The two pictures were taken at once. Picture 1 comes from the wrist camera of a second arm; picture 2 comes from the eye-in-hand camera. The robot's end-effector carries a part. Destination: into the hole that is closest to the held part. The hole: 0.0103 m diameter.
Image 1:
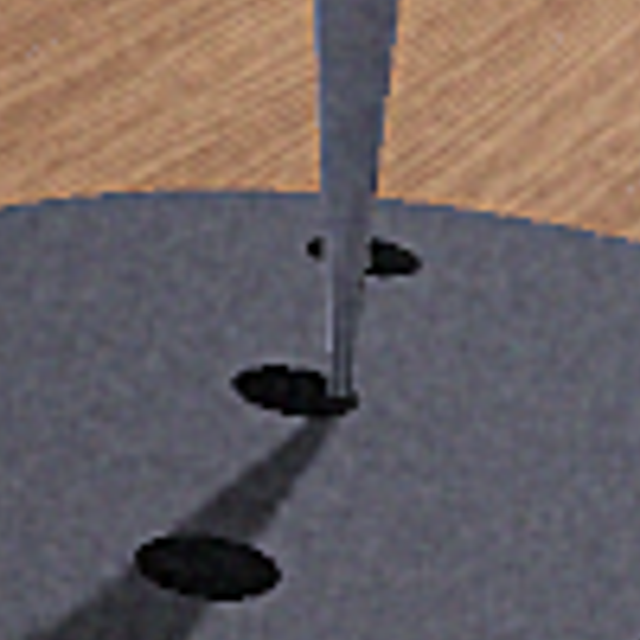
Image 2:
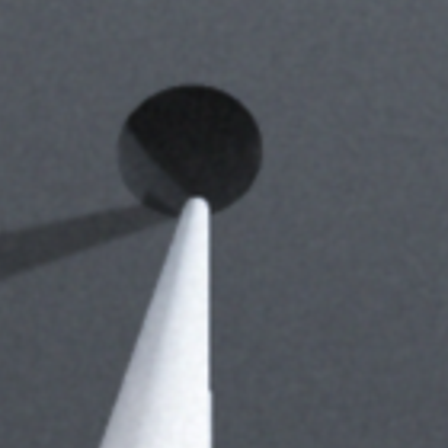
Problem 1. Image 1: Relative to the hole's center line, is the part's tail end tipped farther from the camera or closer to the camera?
closer

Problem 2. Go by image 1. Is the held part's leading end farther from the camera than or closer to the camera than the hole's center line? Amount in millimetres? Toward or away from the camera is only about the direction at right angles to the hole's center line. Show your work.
Image 1: leading end at (340, 391), hole at (296, 391)
Image 2: leading end at (195, 208), hole at (189, 151)
Let g be the gap along the axis, d the offset away from image 1's camera, and s the offset to the right in image 1
s ≈ 3.4 mm
In image 1 it looks 0.5 mm out along the axis: 0.93 g + 0.37 d = 0.5
In image 2 it looks -0.2 mm across the axis (right is positive): 0.92 d + 0.39 s = -0.2
Solving: g = 1.2 mm, d = -1.7 mm
So: closer, 1.7 mm
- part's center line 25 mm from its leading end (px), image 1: (352, 99)
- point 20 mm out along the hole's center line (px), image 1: (333, 154)
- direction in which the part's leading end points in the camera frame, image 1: [-0.04, 0.91, 0.41]
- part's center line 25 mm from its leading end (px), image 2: (165, 395)
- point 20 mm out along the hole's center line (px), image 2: (211, 300)
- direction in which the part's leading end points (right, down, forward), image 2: [0.10, -0.22, 0.97]
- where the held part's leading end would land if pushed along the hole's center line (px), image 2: (194, 200)
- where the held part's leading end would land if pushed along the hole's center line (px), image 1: (337, 405)

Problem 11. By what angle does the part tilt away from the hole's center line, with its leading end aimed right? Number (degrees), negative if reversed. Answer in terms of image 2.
8

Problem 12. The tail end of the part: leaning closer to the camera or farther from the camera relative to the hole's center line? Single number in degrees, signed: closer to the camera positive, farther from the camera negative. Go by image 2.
3

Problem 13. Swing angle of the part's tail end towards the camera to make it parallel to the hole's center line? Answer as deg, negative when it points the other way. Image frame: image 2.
-3
